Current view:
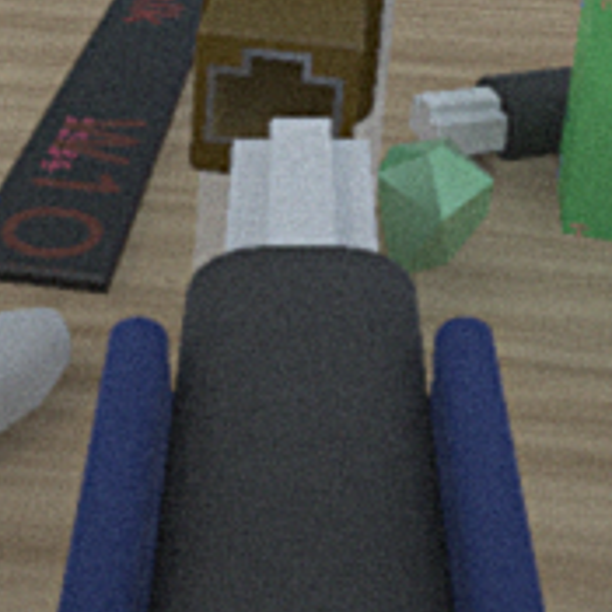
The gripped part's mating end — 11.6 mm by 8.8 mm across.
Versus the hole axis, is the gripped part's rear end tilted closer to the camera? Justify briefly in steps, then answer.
If it were straight, the gripped part would be seen about 32° from end-on
It's seen about 42° from end-on
Its rear end leans 42 - 32 = 10° farther from the camera, so its tip points closer to the camera
Final answer: No
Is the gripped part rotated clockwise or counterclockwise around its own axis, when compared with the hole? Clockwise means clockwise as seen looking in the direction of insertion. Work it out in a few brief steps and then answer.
Across its tip, its midline runs from (235, 167) to (367, 167)
Matched to the hole, that would run from (235, 163) to (367, 170)
So it's rolled about 4° counterclockwise
Final answer: Counterclockwise
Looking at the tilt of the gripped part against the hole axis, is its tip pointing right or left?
Left
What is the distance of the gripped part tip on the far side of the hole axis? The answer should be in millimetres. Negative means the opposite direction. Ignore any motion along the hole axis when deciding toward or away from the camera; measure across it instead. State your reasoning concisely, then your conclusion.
Tip at (301, 167), hole at (273, 110)
Gap along the axis ≈ 11.7 mm
Pushed straight in, it lands at (312, 101)
Its miss has a component of 16.9 px closer to the camera
Scale that way ≈ 9.25 px/mm
Offset = 16.9 / 9.25 = 1.8 mm
Final answer: -1.8
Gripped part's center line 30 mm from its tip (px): (301, 506)
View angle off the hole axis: 30 degrees
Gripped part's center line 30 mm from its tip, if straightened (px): (256, 438)
